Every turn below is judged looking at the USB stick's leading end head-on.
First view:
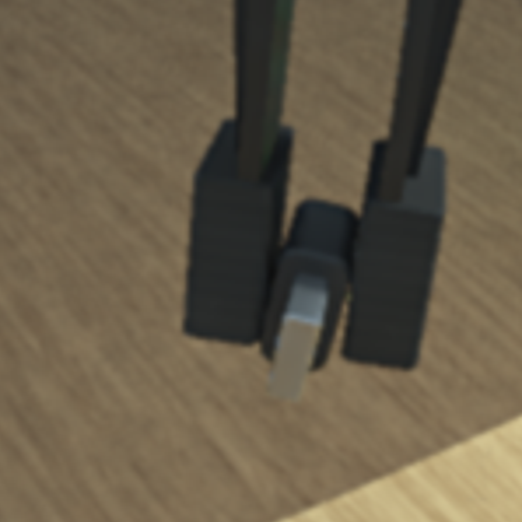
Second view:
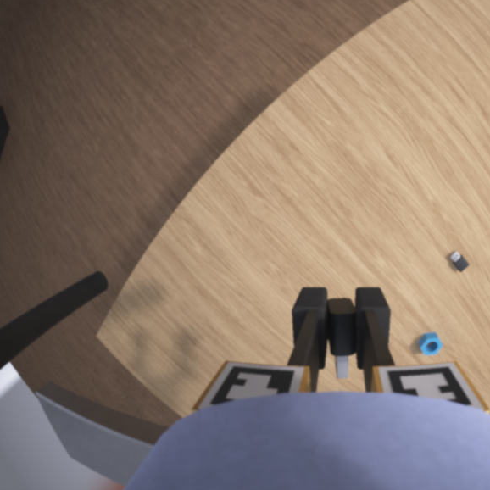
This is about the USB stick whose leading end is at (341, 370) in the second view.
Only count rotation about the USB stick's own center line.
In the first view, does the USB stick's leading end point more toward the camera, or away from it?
toward

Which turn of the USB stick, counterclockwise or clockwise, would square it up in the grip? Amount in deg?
6° counterclockwise
